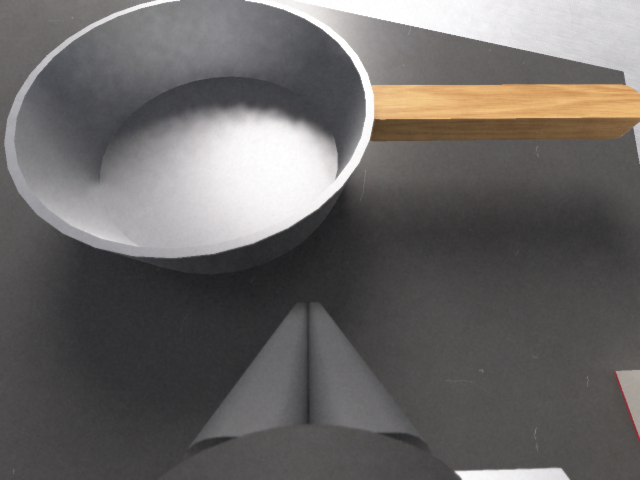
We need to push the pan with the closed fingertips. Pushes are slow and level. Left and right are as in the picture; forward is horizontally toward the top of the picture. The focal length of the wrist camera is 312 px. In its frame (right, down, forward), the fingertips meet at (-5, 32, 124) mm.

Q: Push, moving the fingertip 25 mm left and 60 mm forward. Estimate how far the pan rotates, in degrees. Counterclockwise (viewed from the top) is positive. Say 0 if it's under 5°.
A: 0

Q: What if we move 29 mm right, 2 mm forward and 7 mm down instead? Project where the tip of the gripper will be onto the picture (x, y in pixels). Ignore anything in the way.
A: (376, 318)
